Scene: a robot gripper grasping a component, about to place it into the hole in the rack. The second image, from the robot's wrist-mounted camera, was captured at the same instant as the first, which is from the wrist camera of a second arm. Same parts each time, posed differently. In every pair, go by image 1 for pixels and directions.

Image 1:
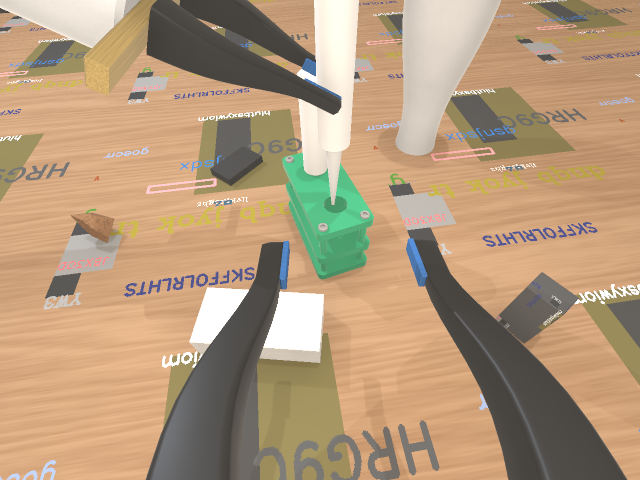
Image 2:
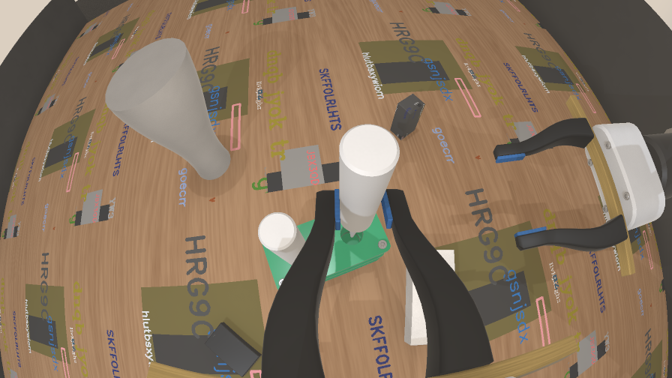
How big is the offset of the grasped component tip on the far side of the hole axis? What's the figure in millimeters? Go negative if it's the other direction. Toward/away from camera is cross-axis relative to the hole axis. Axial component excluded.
-0.1

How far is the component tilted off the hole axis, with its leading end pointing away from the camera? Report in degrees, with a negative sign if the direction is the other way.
0
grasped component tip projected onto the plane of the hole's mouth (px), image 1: (333, 204)

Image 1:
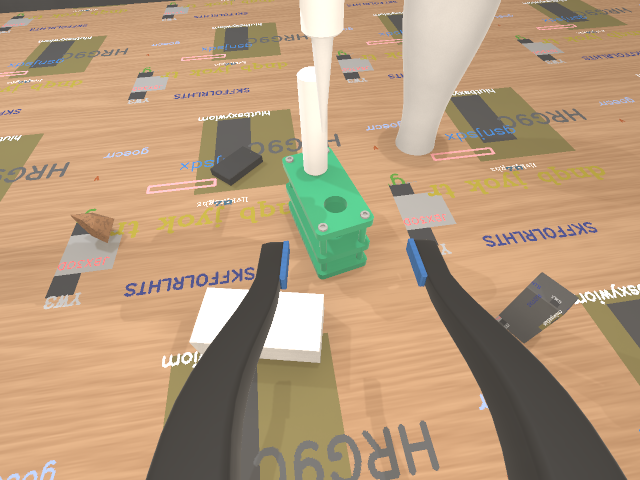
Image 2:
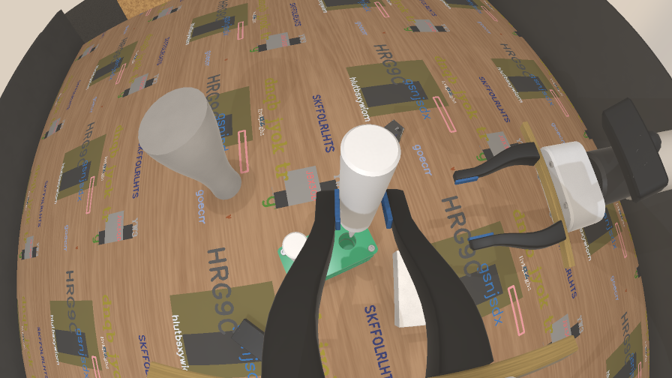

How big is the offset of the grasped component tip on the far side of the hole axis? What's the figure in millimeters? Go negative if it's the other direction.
+0.2

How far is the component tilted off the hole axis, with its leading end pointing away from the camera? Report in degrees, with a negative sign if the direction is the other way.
0
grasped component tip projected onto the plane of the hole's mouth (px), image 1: (324, 203)

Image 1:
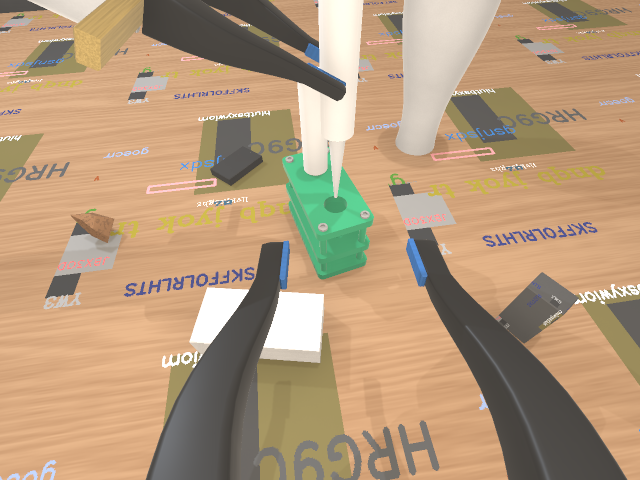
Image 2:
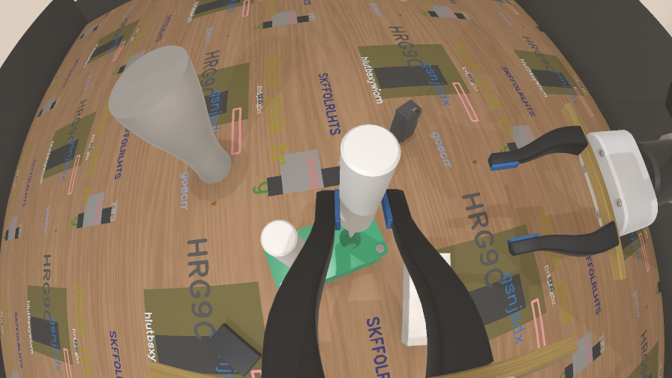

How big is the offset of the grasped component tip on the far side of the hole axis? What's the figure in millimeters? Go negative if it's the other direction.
0.0

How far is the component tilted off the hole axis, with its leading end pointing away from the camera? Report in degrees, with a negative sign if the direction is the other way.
0
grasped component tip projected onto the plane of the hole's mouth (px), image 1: (335, 204)

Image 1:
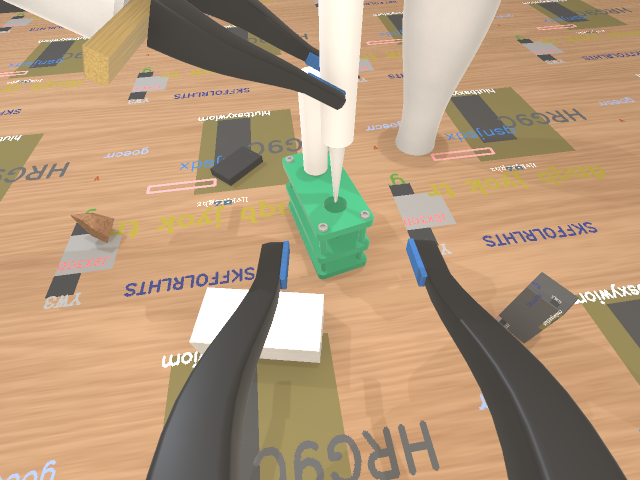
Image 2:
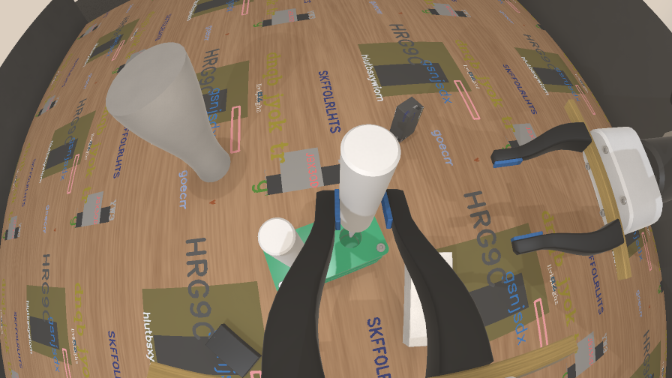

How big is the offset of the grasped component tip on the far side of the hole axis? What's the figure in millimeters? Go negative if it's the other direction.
-0.1

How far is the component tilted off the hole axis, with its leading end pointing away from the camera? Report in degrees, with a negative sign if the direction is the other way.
0
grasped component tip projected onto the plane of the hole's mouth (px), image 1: (335, 204)
